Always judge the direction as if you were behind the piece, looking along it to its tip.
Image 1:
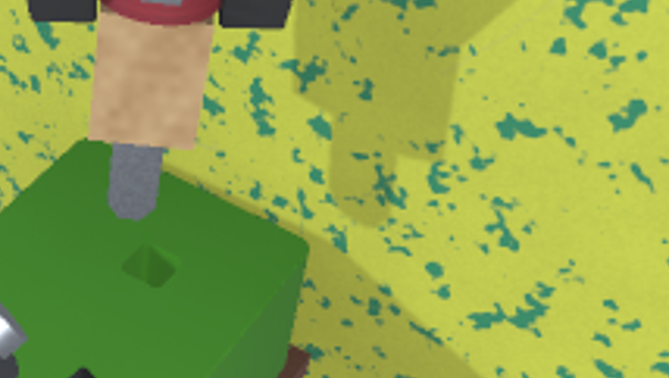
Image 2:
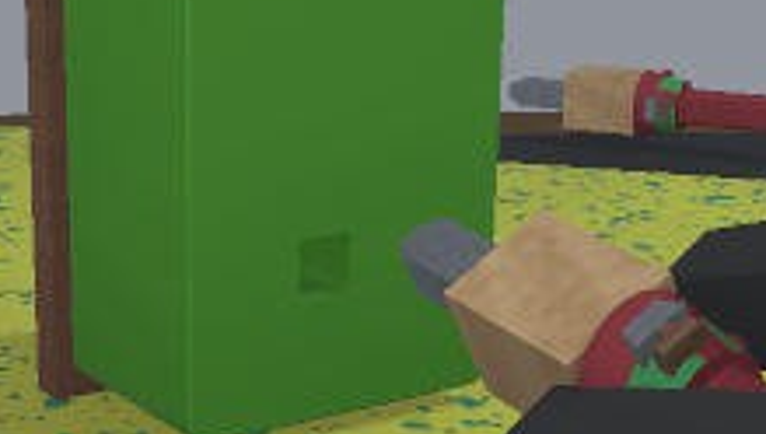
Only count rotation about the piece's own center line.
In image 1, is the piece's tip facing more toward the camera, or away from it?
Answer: away
